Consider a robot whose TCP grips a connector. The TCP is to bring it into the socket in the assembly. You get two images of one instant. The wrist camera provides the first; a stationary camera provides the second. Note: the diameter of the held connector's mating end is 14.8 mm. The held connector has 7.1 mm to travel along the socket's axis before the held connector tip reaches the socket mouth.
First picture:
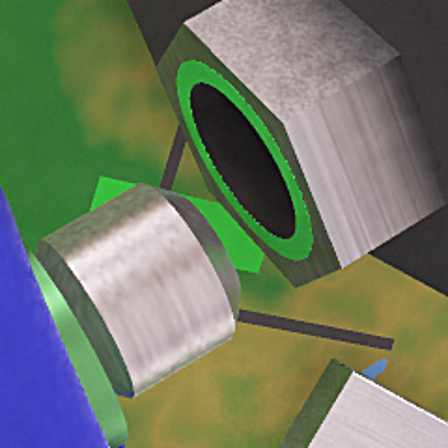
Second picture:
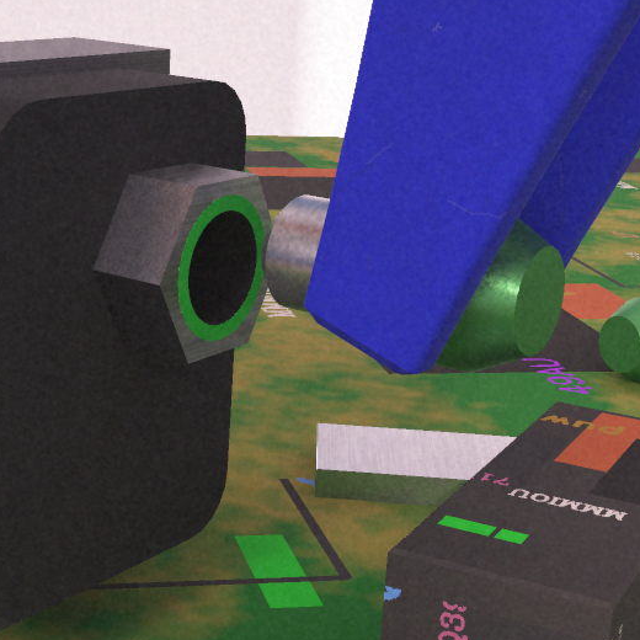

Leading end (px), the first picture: (205, 247)
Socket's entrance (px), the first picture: (241, 160)
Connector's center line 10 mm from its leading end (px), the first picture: (103, 307)
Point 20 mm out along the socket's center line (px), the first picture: (42, 279)
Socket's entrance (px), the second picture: (223, 268)
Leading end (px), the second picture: (284, 248)
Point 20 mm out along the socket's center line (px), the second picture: (353, 296)
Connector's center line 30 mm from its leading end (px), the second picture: (491, 291)
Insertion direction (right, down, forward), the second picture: [-0.80, -0.20, 0.56]
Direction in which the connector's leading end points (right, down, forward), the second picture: [-0.79, -0.20, 0.58]
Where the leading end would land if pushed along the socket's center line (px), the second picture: (240, 239)
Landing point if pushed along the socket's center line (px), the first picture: (275, 205)
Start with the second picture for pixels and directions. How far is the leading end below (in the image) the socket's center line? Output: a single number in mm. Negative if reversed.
-4.1
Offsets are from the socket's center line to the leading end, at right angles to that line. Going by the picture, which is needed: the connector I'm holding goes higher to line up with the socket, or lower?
lower
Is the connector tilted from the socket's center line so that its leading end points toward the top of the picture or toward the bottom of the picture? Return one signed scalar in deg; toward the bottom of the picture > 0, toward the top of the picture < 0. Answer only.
0
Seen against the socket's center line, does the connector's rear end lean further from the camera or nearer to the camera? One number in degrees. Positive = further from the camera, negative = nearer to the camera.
-1
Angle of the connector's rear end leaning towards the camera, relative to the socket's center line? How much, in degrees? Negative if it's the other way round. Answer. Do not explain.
1
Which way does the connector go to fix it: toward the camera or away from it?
Toward the camera, 2.5 mm.
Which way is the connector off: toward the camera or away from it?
Away from the camera, 2.5 mm.
